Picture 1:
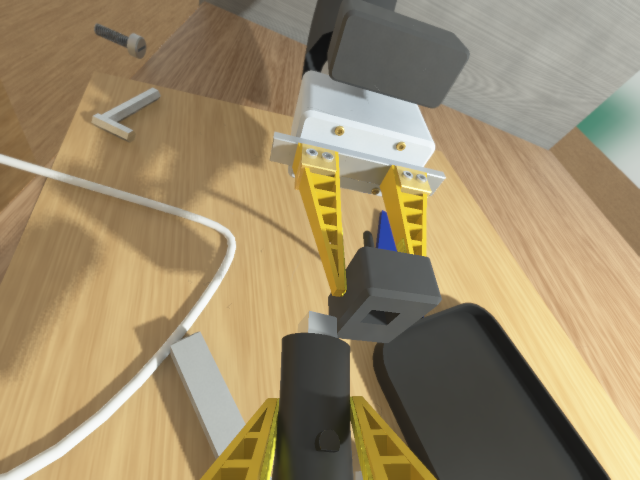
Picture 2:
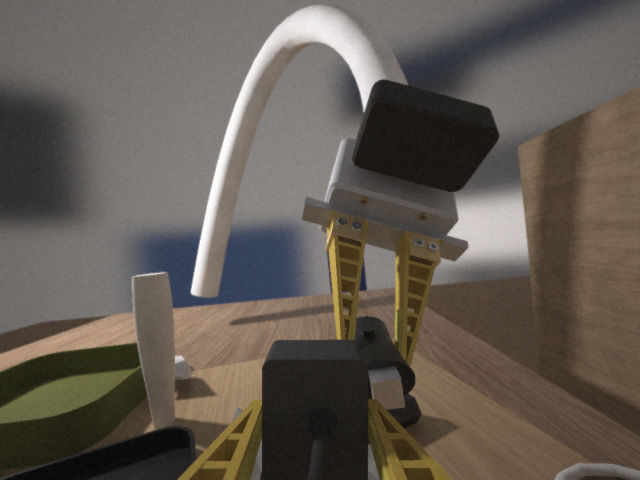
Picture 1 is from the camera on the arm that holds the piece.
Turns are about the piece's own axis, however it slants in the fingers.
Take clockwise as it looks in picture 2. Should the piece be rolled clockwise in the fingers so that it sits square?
Yes
